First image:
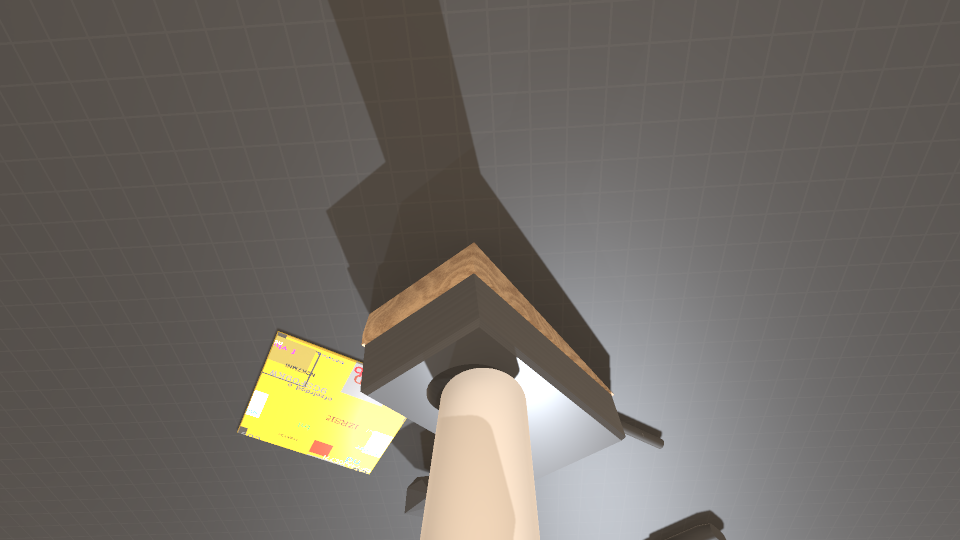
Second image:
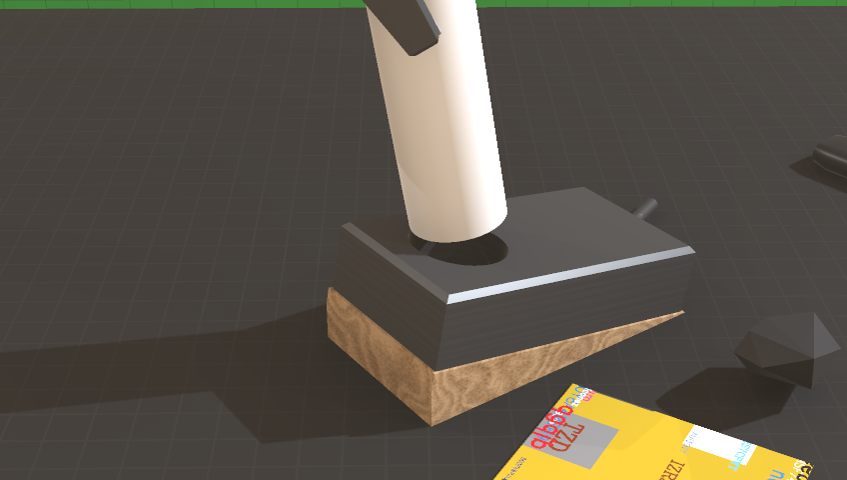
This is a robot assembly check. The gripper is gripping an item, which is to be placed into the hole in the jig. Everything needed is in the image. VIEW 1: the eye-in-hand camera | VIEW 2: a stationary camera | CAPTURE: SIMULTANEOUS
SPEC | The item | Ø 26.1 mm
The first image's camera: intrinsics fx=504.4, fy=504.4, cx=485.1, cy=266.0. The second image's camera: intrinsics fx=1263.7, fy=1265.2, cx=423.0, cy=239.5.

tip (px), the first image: (483, 403)
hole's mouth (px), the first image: (469, 391)
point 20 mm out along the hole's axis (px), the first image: (474, 450)
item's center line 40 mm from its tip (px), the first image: (480, 515)
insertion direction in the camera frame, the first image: [-0.10, -0.65, 0.76]
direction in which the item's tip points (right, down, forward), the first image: [0.01, -0.39, 0.92]
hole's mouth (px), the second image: (458, 243)
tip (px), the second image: (458, 216)
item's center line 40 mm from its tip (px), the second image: (433, 76)
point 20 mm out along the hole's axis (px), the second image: (470, 172)
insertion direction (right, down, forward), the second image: [-0.14, 0.90, 0.40]
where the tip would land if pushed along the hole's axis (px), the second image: (454, 236)
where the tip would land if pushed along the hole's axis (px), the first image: (481, 388)
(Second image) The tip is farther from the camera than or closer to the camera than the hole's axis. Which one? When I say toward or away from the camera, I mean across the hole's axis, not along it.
farther
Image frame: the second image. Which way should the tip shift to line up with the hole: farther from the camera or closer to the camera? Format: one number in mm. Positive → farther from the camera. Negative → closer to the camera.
-3.8
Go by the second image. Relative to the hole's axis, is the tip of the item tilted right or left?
right
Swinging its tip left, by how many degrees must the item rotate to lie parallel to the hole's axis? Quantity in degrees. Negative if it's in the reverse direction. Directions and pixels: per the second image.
17.1
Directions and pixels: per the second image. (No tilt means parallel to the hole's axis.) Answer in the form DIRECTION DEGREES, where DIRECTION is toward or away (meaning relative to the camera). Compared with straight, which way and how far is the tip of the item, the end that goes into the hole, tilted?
away 7.5
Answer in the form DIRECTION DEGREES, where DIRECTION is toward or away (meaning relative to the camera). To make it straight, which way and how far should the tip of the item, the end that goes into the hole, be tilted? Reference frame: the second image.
toward 7.5
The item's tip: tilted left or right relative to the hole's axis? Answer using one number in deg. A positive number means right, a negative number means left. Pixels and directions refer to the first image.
5.2
